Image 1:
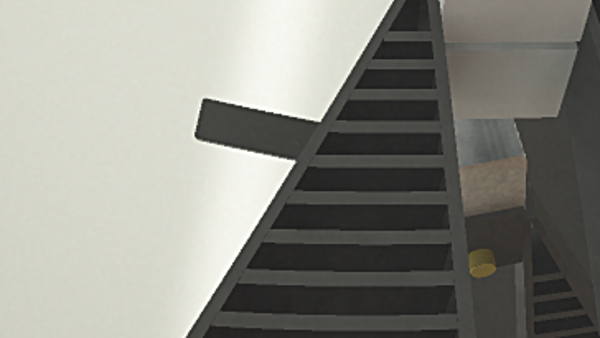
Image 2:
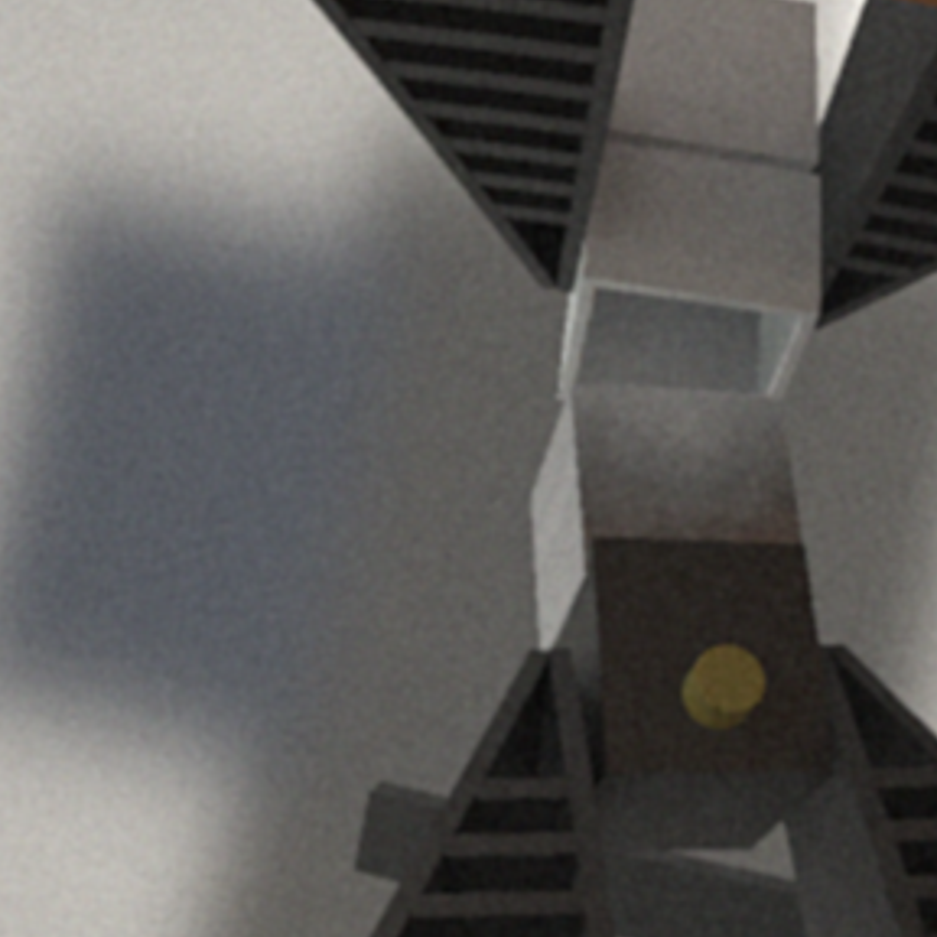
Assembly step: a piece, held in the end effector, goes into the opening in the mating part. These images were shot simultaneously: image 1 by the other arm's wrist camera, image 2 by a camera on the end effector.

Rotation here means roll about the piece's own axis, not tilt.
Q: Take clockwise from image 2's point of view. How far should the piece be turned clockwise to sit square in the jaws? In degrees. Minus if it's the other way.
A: -5

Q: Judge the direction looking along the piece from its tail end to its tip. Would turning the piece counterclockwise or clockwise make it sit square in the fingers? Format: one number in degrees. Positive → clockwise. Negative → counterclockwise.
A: -5

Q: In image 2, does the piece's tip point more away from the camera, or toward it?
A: Away

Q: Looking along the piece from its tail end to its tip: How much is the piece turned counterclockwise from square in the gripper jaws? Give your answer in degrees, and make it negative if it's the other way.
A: -5
